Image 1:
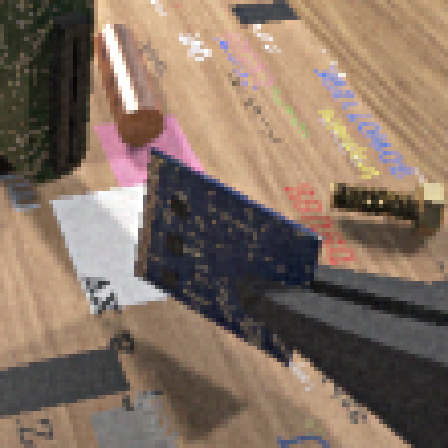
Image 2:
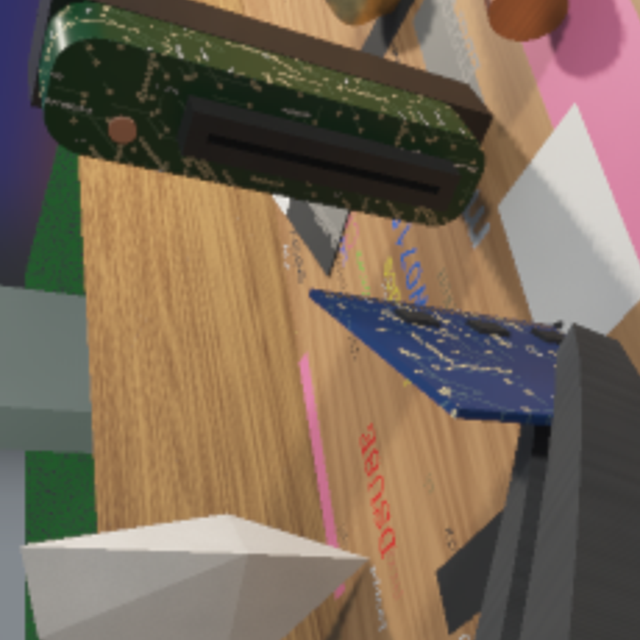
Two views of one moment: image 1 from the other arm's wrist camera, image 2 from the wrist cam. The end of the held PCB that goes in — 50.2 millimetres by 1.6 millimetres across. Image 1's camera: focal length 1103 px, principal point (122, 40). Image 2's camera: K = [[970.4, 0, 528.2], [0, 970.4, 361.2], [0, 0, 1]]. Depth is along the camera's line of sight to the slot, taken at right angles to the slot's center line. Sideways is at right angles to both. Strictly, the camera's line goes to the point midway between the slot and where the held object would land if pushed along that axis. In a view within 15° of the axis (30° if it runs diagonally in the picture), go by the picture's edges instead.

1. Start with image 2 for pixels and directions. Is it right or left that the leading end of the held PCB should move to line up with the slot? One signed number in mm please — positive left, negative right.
+4.9
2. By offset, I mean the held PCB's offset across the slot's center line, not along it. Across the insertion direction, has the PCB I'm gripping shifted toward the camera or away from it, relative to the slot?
It has shifted away from the camera.
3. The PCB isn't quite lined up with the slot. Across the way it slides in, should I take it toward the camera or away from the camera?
toward
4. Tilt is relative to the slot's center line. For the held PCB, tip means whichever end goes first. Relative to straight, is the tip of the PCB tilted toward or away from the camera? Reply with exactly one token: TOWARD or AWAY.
AWAY
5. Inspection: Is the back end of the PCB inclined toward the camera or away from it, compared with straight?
The back end is inclined 13° toward the camera.
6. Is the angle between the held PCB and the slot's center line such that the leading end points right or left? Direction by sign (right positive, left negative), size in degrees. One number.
-14
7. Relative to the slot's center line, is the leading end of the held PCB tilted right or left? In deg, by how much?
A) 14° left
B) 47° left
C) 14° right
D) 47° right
A
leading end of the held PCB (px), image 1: (142, 213)
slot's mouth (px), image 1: (73, 101)
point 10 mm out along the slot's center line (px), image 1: (91, 118)
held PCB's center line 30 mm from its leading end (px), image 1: (229, 262)
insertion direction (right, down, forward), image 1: [-0.57, -0.50, 0.66]
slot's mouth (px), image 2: (331, 166)
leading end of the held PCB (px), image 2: (438, 311)
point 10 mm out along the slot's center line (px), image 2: (344, 190)
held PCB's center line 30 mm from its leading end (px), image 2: (522, 366)
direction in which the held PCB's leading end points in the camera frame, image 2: [-0.52, -0.33, 0.79]
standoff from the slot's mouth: 43.8 mm
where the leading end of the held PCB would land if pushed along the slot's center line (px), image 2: (371, 191)
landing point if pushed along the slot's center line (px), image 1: (62, 130)
